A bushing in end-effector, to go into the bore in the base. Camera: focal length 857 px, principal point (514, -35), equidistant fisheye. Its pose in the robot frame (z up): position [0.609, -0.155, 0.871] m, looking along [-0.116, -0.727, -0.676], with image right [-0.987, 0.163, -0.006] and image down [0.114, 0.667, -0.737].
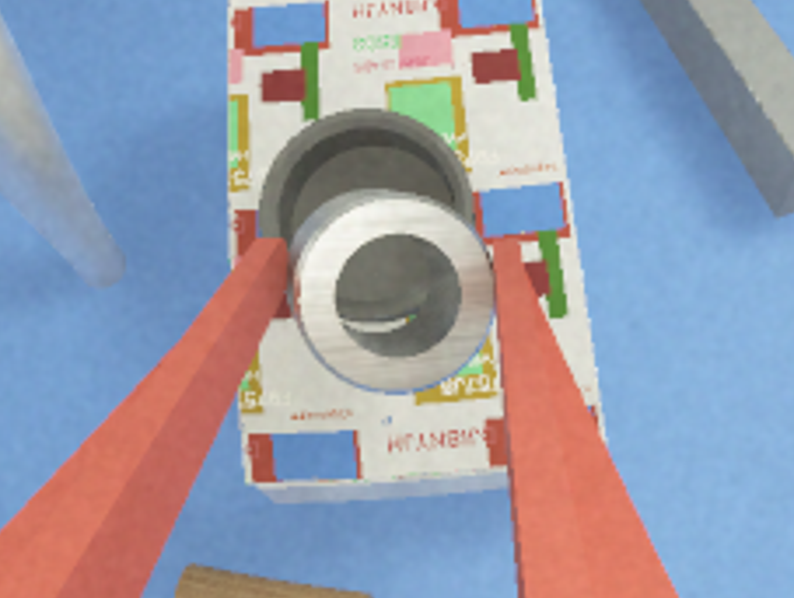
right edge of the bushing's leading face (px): (463, 278)
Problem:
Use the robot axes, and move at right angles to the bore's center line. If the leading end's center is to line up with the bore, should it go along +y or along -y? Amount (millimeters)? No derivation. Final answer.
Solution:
-y, 16 mm
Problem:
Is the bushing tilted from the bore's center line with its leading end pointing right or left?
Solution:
left
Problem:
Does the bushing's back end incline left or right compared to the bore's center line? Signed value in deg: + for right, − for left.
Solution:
17
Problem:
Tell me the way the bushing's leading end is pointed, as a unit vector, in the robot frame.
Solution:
[0.24, -0.57, -0.78]
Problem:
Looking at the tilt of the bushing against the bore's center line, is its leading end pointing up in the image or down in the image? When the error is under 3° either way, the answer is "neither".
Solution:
up
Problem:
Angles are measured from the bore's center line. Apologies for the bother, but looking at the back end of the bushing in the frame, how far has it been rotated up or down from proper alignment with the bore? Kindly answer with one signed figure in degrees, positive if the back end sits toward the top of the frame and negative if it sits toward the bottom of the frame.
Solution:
-14°
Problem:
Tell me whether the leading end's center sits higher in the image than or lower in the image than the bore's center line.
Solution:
lower
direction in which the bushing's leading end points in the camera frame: [-0.32, 0.22, 0.92]
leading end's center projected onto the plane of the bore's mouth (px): (384, 287)
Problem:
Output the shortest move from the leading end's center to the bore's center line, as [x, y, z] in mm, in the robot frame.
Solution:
[2.3, -15.8, 5.6]
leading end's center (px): (375, 278)
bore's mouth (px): (364, 210)
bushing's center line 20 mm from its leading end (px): (395, 294)
